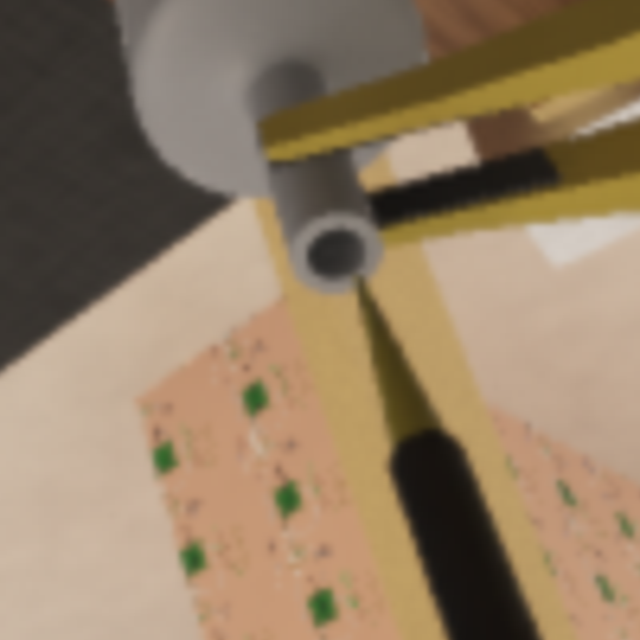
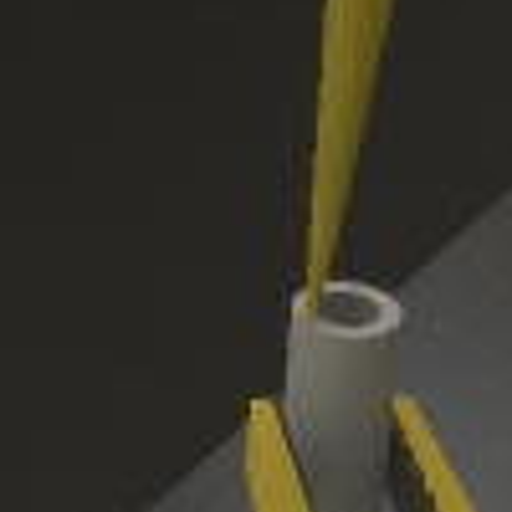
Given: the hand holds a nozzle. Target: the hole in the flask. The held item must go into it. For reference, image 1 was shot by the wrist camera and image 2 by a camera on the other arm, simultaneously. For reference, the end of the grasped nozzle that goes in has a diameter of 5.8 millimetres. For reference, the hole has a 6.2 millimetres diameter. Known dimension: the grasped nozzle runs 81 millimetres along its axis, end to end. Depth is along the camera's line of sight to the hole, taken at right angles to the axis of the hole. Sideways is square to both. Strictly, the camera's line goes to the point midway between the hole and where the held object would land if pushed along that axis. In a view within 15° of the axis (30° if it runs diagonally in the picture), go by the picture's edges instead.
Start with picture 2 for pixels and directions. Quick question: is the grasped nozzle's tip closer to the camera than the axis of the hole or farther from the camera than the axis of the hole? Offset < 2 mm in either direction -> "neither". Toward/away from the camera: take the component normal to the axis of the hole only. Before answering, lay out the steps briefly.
Picture 2: leading end at (311, 317), hole at (346, 309)
Picture 1: leading end at (358, 279), hole at (336, 254)
Let g be the gap along the axis, d the offset away from picture 2's camera, and s the offset to the right in picture 2
s ≈ -3.0 mm
In picture 2 it looks -1.1 mm out along the axis: 0.86 g + 0.52 d + 0.01 s = -1.1
In picture 1 it looks 1.4 mm across the axis (right is positive): -0.94 d + 0.33 s = 1.4
Solving: g = 0.3 mm, d = -2.5 mm
=> closer

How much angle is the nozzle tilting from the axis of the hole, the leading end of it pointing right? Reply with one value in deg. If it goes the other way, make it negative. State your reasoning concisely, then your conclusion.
Leading end at (311, 317)
30 mm back along its center line: (356, 17)
If it were straight, that would be at (333, 15)
The difference has a component of 23.7 px right
At about 12.4 px/mm, that's 23.7 / 12.4 = 1.9 mm
Its back end leans asin(1.9 / 30) = 4° that way, so its leading end points left
=> -4

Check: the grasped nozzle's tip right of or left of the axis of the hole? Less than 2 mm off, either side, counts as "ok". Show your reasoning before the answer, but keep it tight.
Leading end at (311, 317), hole at (346, 309)
Gap along the axis ≈ 0.2 mm
Pushed straight in, it lands at (311, 319)
Its miss has a component of 34.4 px left
Scale that way ≈ 11.42 px/mm
Offset = 34.4 / 11.42 = 3.0 mm
=> left
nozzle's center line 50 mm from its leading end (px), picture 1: (457, 542)
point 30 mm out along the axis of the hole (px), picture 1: (387, 414)
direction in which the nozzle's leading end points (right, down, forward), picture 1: [0.04, -0.47, 0.88]
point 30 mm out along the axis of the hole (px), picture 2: (370, 8)
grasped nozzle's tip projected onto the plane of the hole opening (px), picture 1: (358, 278)
